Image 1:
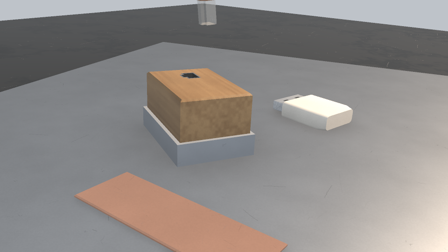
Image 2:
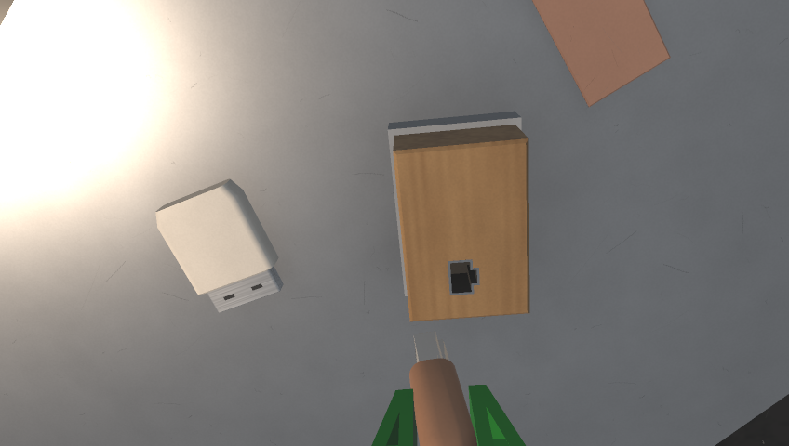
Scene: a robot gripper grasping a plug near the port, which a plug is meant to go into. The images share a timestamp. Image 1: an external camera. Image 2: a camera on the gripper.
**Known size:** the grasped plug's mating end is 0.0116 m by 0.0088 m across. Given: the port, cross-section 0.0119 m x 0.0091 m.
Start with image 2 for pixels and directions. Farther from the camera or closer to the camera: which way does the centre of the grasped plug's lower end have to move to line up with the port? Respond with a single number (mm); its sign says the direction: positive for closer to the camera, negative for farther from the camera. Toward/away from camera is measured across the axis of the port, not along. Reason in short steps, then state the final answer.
Image 2: tip at (425, 348), port at (460, 277)
Image 1: tip at (208, 23), port at (190, 75)
Let g be the gap along the axis, d the offset away from image 2's camera, and s the offset to the right in image 2
s ≈ -14.1 mm
In image 2 it looks 19.0 mm out along the axis: 0.47 g + 0.88 d + 0.07 s = 19.0
In image 1 it looks 33.4 mm out along the axis: 0.97 g + 0.23 d - 0.1 s = 33.4
Solving: g = 31.6 mm, d = 5.8 mm
Answer: 5.8
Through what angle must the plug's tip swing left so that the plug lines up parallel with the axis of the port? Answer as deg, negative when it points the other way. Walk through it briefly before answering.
Tip at (425, 348)
30 mm back along its center line: (441, 417)
If it were straight, that would be at (429, 418)
The difference has a component of 12.4 px right
At about 4.0 px/mm, that's 12.4 / 4.0 = 3.1 mm
Its tail end leans asin(3.1 / 30) = 6° that way, so its tip points left
Answer: -6
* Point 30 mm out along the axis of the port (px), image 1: (191, 28)
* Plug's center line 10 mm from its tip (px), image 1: (207, 7)
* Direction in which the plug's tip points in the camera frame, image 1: [0.05, 0.92, 0.39]
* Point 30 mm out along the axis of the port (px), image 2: (470, 323)
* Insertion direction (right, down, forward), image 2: [0.02, -0.37, 0.93]
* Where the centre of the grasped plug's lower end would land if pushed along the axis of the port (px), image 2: (423, 296)
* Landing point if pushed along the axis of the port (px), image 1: (206, 71)
